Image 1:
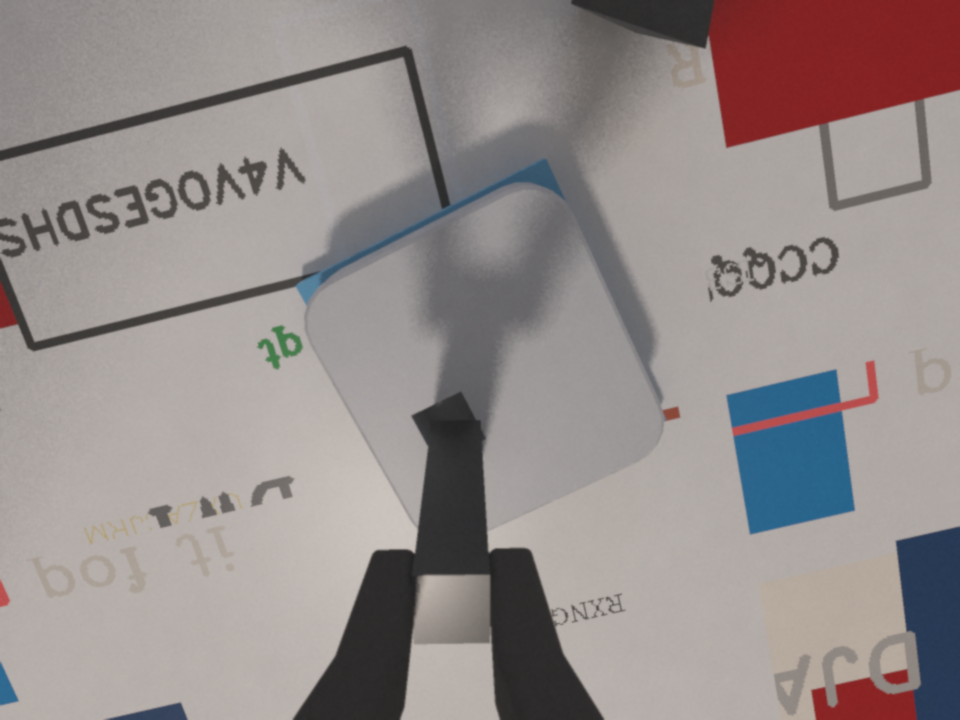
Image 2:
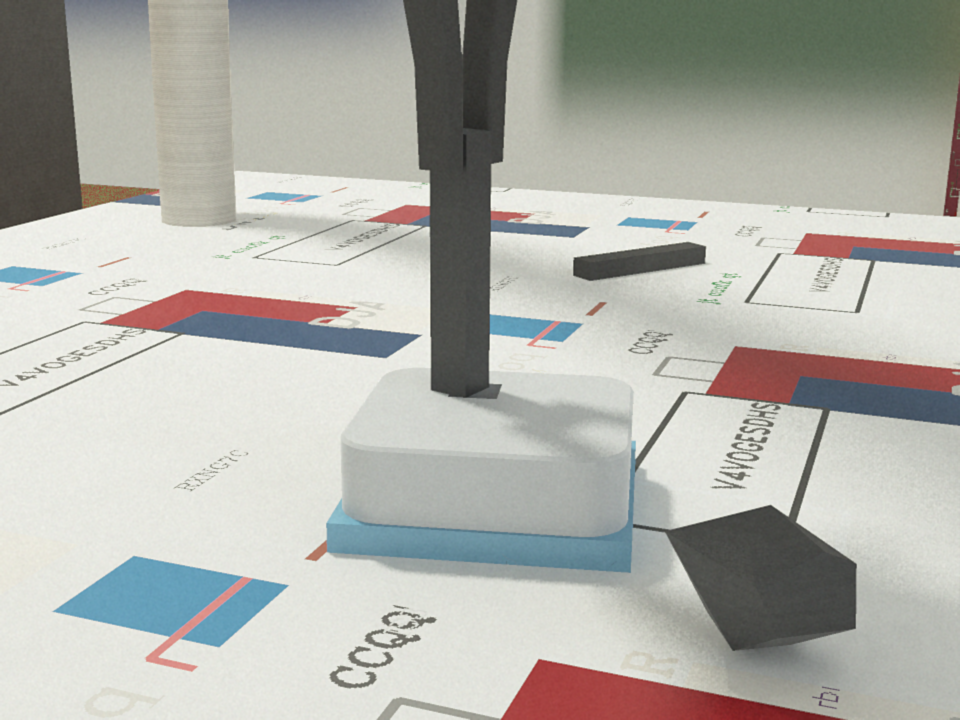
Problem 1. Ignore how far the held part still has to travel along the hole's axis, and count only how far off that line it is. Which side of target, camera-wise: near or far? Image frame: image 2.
Far.
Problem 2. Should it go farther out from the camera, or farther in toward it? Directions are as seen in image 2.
Farther in toward the camera, 0.9 mm.
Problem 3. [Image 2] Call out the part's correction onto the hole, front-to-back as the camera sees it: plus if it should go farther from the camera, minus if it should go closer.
-0.9 mm
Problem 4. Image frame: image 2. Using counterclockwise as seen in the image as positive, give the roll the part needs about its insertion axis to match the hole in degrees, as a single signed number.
26
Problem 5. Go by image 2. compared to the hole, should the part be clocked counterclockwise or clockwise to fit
counterclockwise
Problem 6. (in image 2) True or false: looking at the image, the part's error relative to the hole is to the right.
False
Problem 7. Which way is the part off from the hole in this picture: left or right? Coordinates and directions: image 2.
left
